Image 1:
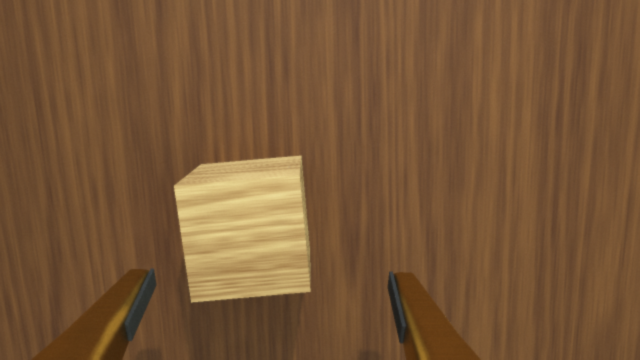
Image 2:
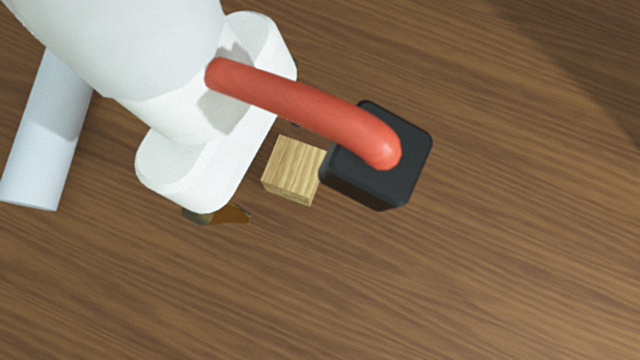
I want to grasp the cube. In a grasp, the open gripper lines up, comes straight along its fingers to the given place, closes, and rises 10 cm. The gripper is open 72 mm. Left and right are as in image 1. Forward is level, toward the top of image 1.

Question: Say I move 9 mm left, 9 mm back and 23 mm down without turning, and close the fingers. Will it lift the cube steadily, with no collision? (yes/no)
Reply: no
